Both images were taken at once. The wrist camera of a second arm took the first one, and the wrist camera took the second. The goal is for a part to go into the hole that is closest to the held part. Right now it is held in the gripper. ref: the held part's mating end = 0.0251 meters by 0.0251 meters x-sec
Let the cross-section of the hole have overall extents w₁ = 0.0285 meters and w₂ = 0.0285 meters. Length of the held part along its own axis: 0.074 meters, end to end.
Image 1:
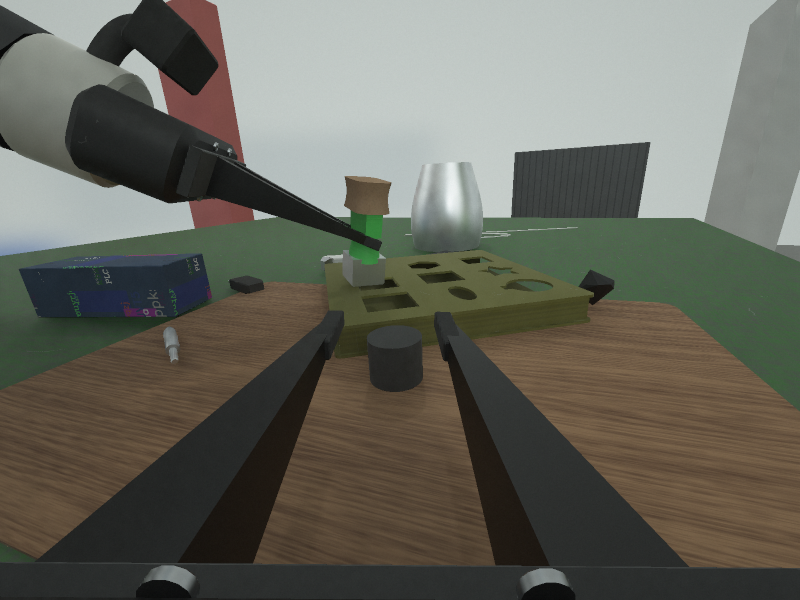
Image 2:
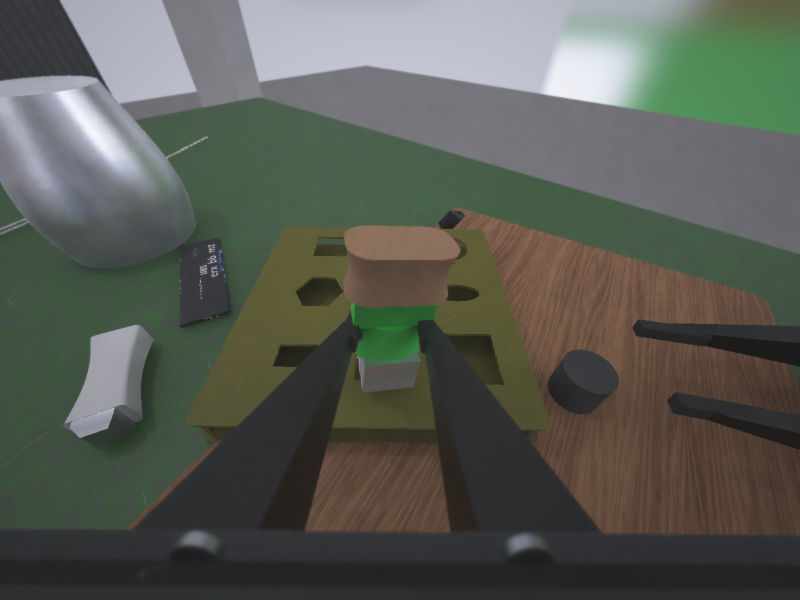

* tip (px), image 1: (362, 280)
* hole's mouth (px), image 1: (377, 283)
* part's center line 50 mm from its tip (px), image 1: (365, 214)
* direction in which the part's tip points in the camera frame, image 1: [-0.09, 0.91, 0.40]
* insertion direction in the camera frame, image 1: [0.04, 0.95, 0.32]
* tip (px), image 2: (383, 370)
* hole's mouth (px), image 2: (384, 356)
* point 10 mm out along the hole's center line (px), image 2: (384, 345)
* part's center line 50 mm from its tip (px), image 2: (395, 293)
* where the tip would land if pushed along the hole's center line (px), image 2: (384, 374)
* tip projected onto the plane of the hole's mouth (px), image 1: (363, 284)

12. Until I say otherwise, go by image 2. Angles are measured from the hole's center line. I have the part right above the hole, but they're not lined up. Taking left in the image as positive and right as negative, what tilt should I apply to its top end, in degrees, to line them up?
7°

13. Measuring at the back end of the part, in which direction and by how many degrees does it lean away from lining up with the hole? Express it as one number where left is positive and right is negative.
-7°

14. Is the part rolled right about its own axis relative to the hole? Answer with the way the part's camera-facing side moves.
yes

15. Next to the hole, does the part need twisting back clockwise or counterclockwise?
clockwise

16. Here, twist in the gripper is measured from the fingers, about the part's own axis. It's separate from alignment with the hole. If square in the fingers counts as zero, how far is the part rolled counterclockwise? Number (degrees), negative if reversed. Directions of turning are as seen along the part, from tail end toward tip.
13

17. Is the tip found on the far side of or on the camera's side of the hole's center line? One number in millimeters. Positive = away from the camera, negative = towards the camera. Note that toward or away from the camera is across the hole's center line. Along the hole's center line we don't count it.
-11.1

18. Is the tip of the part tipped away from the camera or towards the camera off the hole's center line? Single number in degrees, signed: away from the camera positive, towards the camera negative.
-6

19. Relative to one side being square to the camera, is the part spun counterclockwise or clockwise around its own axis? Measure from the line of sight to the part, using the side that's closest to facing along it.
counterclockwise

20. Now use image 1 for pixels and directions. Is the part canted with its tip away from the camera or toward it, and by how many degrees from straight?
Tip away from the camera, 6°

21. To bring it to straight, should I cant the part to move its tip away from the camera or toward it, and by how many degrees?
Tip toward the camera, 6°
